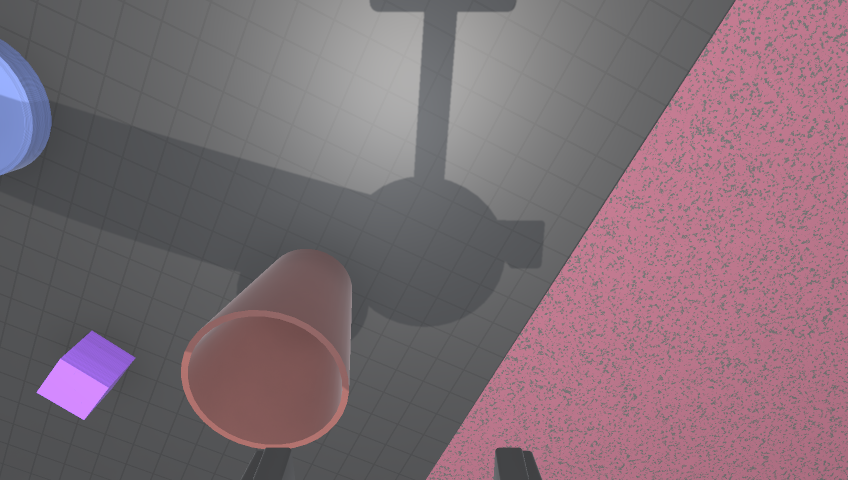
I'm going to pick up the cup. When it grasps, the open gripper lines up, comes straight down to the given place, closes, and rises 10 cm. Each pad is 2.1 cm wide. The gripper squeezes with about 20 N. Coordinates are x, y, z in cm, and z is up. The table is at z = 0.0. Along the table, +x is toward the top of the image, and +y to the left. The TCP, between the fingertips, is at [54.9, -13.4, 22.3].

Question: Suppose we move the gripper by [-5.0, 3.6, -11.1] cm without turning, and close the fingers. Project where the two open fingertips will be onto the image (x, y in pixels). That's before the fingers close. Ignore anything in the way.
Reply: [284, 384] and [394, 384]

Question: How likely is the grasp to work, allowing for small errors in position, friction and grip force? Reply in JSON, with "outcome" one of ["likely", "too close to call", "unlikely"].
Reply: {"outcome": "too close to call"}
